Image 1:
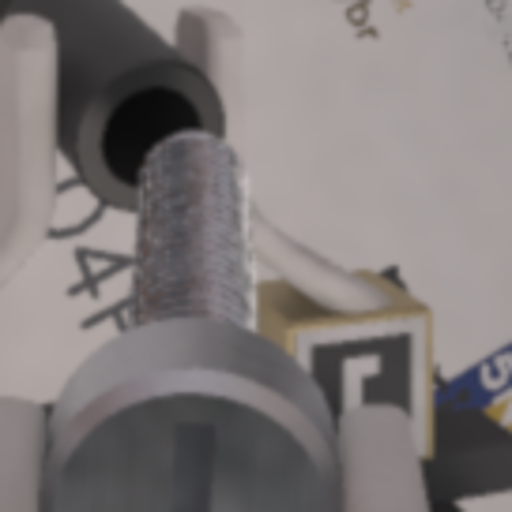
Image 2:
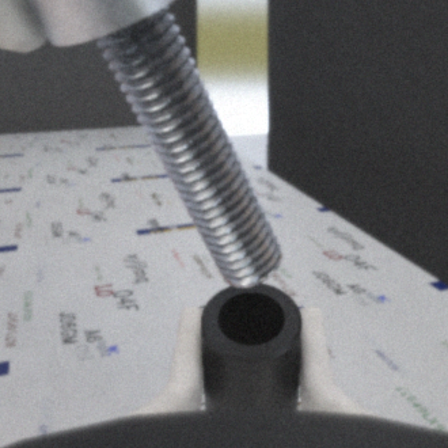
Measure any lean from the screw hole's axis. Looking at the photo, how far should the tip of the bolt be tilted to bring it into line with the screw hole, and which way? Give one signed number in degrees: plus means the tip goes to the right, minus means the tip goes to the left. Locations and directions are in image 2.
-21°

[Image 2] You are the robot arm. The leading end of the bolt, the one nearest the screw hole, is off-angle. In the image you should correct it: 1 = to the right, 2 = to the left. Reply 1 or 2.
2
